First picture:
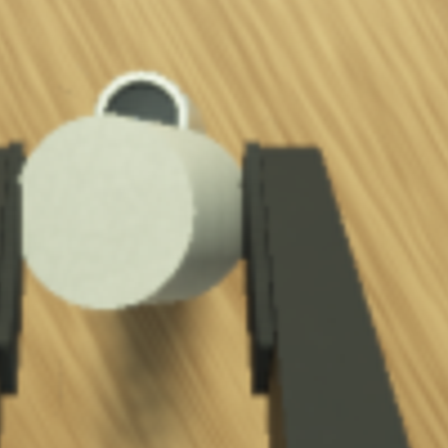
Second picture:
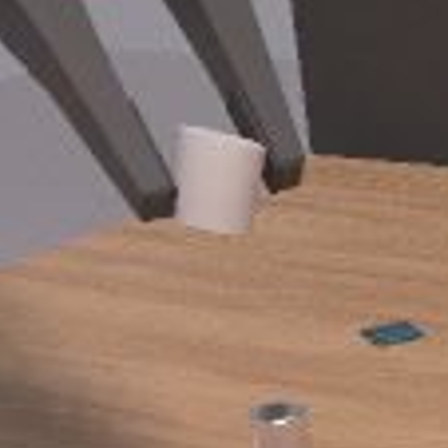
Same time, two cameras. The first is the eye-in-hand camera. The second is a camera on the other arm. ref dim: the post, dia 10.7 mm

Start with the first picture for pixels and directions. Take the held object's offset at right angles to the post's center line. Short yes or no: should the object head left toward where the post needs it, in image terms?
Yes
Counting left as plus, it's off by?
-3 mm
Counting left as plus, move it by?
3 mm
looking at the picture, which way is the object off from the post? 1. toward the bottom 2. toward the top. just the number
1
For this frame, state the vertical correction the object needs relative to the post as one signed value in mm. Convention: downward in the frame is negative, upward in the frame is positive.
+11 mm
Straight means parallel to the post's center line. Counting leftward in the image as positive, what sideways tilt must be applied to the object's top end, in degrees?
-20°
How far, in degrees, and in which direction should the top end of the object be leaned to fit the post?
20° to the right
